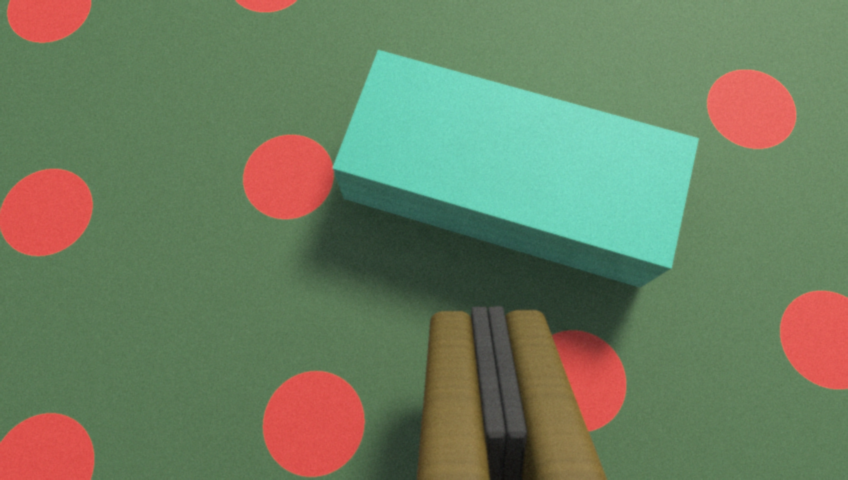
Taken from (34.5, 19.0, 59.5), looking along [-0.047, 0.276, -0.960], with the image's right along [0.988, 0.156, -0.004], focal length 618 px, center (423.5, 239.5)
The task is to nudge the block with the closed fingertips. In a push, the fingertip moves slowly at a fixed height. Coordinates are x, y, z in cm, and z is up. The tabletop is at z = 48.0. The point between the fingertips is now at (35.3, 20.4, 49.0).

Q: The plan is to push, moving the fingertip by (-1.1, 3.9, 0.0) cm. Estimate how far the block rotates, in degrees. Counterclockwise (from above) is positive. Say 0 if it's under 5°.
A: -22

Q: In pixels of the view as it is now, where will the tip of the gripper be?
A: (450, 127)
